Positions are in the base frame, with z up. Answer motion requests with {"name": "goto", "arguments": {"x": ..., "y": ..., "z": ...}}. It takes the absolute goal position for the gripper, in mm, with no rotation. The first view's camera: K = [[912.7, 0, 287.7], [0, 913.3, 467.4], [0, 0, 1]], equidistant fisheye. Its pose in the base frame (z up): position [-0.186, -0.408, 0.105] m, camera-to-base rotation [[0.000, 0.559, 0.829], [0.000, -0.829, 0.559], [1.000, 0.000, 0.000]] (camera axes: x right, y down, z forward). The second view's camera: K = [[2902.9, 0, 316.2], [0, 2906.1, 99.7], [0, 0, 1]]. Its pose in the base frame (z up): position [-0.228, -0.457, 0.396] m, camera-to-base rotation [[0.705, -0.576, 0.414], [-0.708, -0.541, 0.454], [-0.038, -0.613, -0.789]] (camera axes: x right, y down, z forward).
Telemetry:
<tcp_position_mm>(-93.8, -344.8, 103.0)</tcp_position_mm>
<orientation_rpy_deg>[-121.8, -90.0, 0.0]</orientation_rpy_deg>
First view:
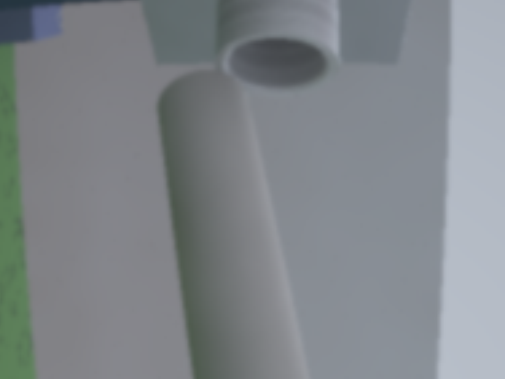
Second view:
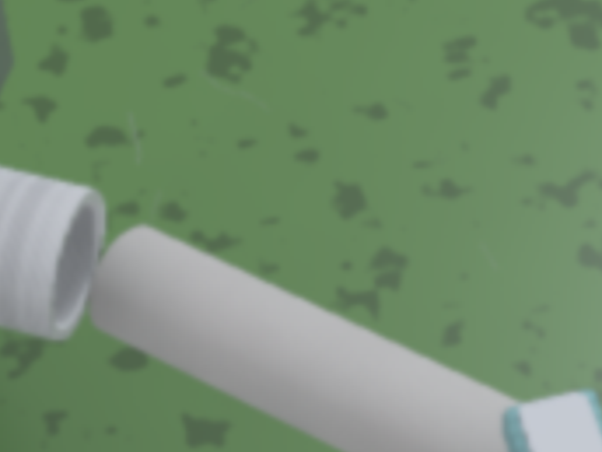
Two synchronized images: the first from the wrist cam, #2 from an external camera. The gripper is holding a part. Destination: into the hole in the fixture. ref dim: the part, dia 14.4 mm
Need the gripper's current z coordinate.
103.0

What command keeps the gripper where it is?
{"name": "goto", "arguments": {"x": -93.8, "y": -344.8, "z": 103.0}}

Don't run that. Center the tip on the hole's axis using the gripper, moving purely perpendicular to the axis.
{"name": "goto", "arguments": {"x": -100.0, "y": -348.0, "z": 114.8}}
